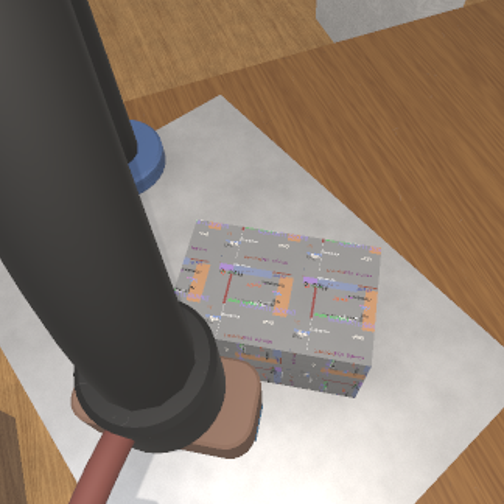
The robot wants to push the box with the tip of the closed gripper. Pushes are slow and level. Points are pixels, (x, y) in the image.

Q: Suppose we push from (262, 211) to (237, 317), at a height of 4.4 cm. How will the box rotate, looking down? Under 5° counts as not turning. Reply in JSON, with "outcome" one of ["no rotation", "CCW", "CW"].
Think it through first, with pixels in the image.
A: In the image, it goes mostly down.
The center of mass is at (276, 309).
The push's line passes left of the center of mass.
Pushing down, left of the center of mass, turns it counterclockwise.
Answer: {"outcome": "CCW"}
